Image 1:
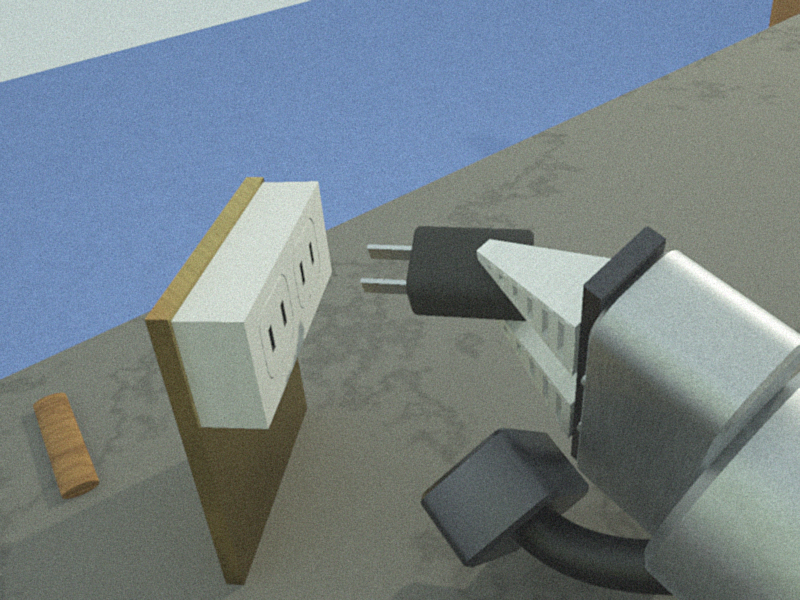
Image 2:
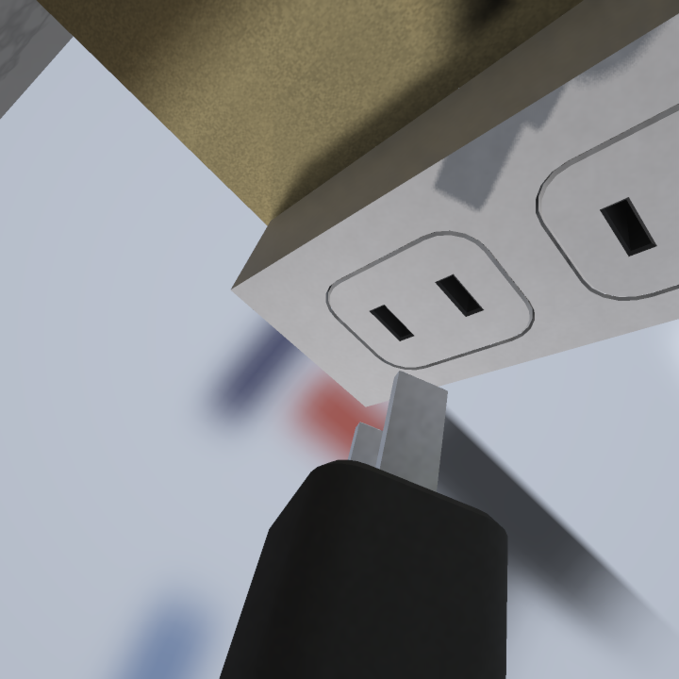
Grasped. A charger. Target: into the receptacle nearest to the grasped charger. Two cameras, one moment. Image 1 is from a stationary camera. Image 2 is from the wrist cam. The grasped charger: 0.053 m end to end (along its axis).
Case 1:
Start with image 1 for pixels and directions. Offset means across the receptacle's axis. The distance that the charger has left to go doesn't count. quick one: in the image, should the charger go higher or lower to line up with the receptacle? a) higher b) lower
a
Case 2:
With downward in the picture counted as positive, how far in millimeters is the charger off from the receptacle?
+2 mm
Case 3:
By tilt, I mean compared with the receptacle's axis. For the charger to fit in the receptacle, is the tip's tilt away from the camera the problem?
Yes
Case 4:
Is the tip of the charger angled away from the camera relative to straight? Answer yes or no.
yes
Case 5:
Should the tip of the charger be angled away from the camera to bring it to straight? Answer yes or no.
no
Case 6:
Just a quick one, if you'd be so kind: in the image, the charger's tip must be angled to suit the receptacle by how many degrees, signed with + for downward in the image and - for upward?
+3°
